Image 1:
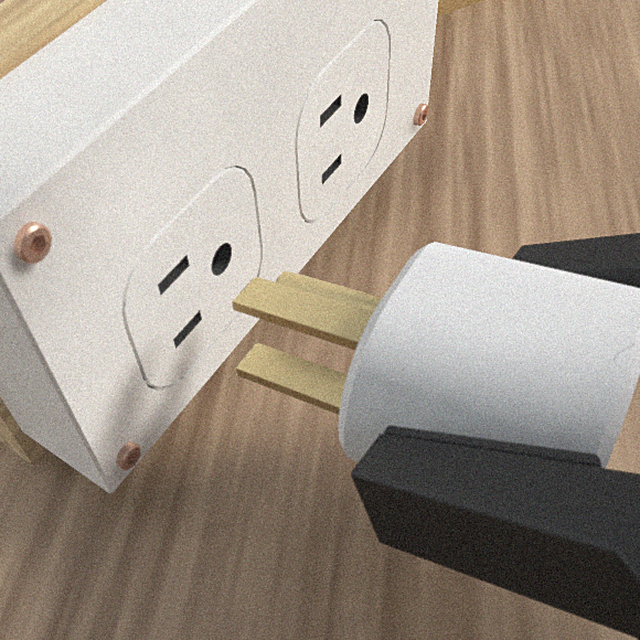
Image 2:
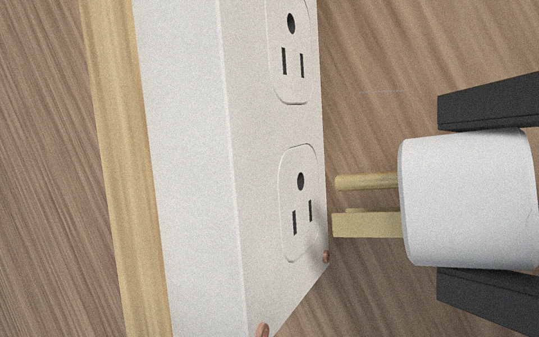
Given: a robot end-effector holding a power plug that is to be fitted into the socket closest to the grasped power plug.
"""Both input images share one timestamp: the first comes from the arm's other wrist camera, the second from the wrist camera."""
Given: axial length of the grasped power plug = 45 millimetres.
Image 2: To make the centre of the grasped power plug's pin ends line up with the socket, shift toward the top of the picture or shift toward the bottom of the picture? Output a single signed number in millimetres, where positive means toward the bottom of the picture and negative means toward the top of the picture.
-0.5
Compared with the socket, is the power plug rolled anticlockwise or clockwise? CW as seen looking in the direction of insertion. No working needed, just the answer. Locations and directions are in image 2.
Clockwise
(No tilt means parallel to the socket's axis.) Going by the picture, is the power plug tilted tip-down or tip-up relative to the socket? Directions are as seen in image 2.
tip-down
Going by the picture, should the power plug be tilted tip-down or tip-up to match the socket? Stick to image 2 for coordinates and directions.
tip-up
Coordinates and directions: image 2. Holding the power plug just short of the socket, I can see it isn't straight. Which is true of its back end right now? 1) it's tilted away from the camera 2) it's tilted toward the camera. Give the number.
2
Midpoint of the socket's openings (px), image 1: (200, 282)
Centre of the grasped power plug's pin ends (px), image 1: (260, 306)
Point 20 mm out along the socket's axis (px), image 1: (312, 329)
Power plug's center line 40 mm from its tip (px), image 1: (566, 404)
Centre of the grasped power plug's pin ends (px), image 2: (338, 203)
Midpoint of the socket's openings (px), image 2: (301, 200)
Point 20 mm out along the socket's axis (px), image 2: (368, 203)
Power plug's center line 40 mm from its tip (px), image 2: (503, 197)
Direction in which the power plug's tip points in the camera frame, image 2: [-0.87, 0.09, 0.48]
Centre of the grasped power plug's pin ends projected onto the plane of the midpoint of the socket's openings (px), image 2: (301, 201)
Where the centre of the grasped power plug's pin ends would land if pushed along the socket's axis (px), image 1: (198, 280)
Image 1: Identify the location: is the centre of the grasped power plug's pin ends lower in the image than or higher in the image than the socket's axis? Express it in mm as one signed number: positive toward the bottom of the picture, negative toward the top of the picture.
-0.2
